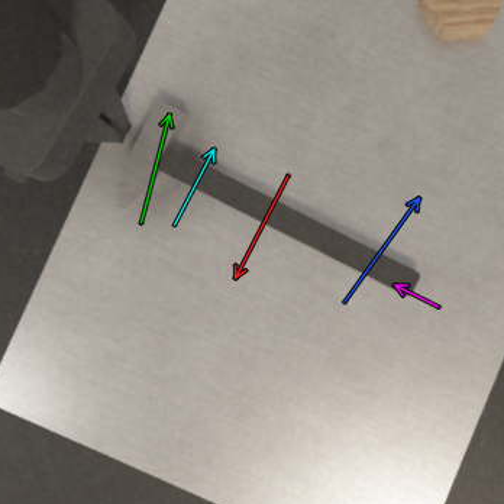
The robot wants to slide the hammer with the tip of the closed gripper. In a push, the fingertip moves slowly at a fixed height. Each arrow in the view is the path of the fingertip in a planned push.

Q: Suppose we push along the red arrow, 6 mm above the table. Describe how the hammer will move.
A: It slides, and turns clockwise by about 40° (seen from above).
